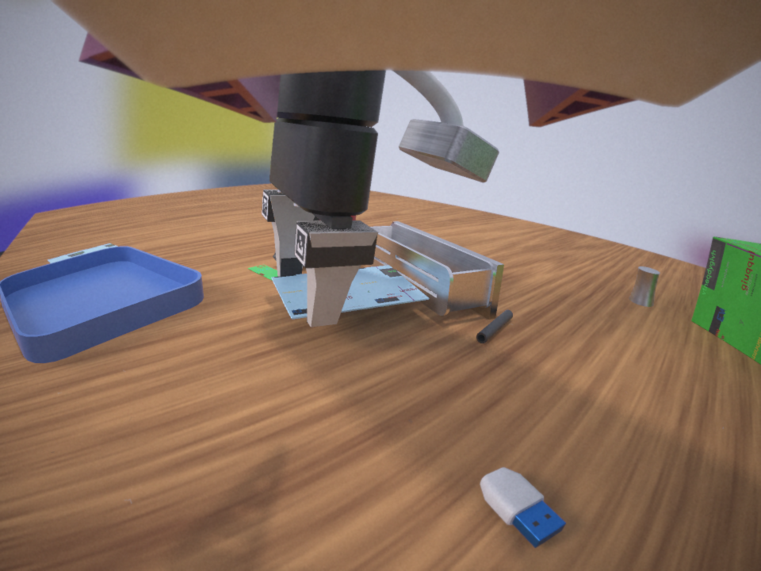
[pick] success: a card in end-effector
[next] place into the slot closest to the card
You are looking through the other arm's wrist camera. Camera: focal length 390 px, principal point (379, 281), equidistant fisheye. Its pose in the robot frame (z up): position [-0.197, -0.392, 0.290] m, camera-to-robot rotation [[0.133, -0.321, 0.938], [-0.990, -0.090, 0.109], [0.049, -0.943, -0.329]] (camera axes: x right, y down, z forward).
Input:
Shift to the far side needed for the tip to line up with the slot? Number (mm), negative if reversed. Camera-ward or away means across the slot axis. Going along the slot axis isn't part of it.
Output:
+0.6
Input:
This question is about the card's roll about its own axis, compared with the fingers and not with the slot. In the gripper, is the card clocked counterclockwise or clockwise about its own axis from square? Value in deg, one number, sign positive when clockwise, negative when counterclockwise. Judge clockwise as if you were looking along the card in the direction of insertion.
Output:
-0.1
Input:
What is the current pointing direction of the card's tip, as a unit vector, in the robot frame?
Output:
[0.56, -0.83, 0.00]
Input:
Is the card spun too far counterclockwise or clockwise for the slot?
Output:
Clockwise
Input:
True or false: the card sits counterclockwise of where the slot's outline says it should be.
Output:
False.
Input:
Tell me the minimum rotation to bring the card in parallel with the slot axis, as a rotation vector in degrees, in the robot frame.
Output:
[0, 0, 0]
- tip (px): (407, 281)
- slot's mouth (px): (413, 282)
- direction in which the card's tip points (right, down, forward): [0.90, -0.10, 0.43]
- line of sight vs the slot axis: 59.5 degrees
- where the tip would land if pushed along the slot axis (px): (414, 280)
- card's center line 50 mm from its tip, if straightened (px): (337, 289)
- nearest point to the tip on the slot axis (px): (407, 282)
